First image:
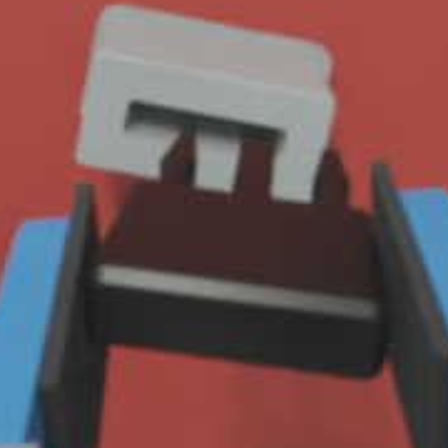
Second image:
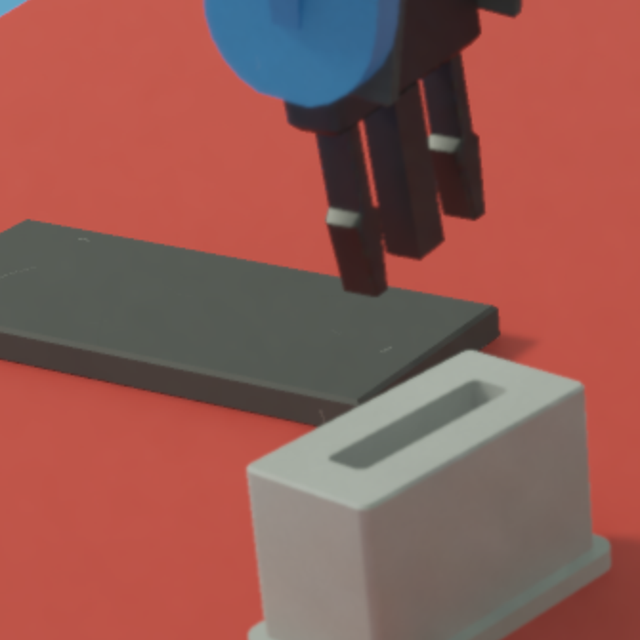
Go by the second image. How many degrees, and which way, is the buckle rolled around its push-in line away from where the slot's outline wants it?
6° counterclockwise.
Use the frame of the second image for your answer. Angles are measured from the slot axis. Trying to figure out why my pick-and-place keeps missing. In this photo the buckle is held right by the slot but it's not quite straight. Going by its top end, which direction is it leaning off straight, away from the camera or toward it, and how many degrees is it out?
Toward the camera, 4°
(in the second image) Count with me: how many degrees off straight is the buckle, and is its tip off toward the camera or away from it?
4 degrees, away from the camera.
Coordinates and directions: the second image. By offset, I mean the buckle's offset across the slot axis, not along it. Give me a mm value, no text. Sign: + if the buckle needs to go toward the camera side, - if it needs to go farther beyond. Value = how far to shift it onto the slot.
7.7
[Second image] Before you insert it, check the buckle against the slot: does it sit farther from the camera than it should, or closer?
Farther
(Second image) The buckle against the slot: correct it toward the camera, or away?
toward the camera
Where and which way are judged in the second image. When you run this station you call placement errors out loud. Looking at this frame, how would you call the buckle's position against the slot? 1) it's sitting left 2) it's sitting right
2
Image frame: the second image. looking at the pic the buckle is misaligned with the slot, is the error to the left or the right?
to the right
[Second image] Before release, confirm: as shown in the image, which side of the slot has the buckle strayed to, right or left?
Right
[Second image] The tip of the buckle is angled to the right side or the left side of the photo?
It is angled to the right side.
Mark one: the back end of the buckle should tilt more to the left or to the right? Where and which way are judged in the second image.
right
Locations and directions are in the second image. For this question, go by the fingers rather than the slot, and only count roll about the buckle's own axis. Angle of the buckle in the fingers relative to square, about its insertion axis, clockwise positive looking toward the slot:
+10°
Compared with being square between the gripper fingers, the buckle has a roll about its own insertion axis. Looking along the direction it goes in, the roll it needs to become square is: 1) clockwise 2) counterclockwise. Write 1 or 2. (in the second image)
2
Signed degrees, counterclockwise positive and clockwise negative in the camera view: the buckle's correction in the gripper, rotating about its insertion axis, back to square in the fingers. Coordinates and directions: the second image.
10°
